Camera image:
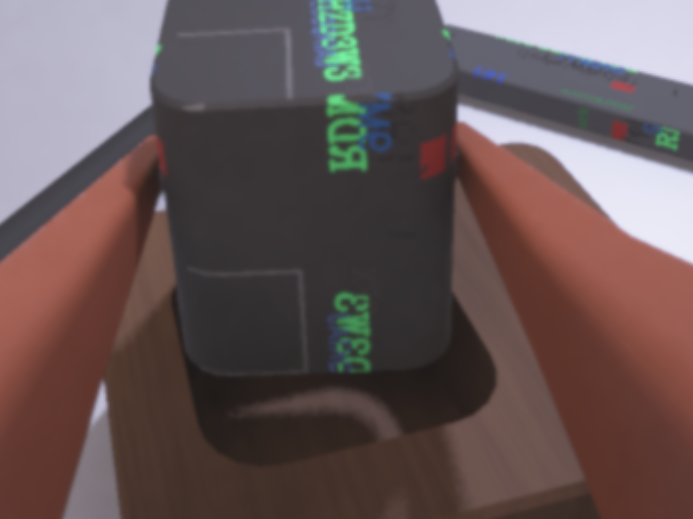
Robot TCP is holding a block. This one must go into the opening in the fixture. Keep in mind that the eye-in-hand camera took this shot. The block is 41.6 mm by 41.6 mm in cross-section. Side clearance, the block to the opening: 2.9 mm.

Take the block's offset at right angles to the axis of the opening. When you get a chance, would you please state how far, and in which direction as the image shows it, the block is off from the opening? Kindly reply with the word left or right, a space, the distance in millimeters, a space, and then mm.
left 1 mm
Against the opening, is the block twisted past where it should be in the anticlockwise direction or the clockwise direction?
clockwise
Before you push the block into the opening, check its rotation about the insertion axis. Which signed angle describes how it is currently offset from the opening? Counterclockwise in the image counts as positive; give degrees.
-14.0°
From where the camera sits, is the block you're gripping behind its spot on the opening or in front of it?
Behind
